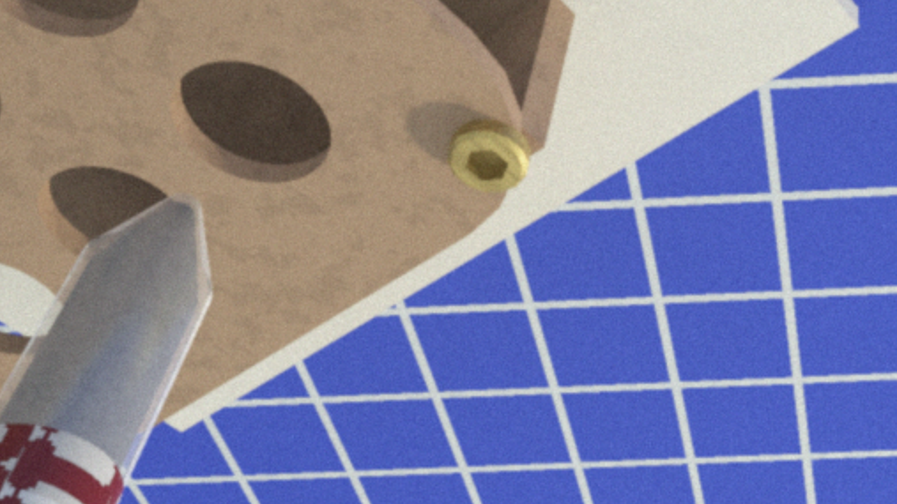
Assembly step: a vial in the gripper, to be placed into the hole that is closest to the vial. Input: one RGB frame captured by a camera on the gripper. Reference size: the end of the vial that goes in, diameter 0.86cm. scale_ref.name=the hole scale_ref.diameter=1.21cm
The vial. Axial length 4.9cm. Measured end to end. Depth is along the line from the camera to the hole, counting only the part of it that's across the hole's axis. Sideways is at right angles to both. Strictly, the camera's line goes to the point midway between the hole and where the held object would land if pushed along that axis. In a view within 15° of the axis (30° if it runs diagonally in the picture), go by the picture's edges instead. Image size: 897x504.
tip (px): (185, 203)
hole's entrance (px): (251, 124)
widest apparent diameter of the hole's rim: 167 px
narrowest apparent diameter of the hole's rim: 113 px
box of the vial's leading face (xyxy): [169, 192, 200, 215]
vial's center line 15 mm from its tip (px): (104, 359)
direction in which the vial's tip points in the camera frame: [0.01, -0.67, 0.74]
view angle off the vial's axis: 47°
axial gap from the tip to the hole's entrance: 10.5 mm
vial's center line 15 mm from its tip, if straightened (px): (105, 360)
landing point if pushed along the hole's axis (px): (231, 113)
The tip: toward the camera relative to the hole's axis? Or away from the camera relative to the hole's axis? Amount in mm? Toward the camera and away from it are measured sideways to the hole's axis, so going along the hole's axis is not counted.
0.2 mm toward
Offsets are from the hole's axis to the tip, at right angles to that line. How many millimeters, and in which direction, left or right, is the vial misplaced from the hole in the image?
1.6 mm, left
